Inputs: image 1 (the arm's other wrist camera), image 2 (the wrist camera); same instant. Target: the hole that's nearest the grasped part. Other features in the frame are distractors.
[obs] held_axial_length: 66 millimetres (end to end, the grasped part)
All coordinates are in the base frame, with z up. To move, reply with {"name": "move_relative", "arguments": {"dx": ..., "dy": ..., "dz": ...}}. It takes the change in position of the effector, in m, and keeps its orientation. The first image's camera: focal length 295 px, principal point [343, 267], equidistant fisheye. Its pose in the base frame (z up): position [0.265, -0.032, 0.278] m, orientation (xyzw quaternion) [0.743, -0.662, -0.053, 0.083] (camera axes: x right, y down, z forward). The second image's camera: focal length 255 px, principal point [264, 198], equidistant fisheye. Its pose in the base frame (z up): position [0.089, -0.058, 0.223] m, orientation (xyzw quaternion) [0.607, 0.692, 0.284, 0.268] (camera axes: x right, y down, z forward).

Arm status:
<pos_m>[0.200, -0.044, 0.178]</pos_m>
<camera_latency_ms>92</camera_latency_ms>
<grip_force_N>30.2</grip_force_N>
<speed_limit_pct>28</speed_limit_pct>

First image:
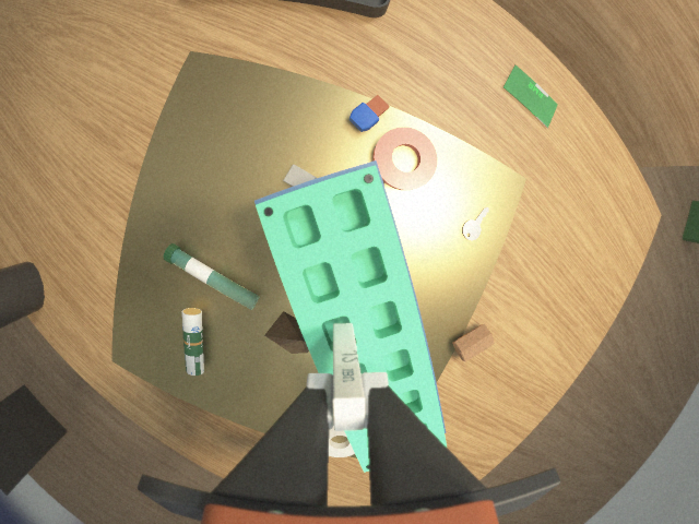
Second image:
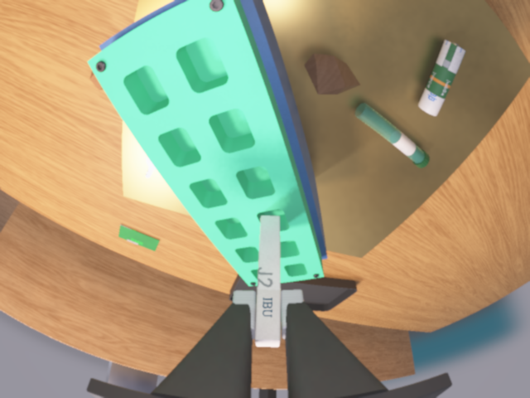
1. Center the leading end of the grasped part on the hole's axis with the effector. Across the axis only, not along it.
{"name": "move_relative", "arguments": {"dx": 0.000, "dy": 0.002, "dz": 0.000}}
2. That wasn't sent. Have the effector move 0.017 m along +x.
{"name": "move_relative", "arguments": {"dx": 0.017, "dy": 0.000, "dz": 0.000}}
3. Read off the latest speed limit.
28%
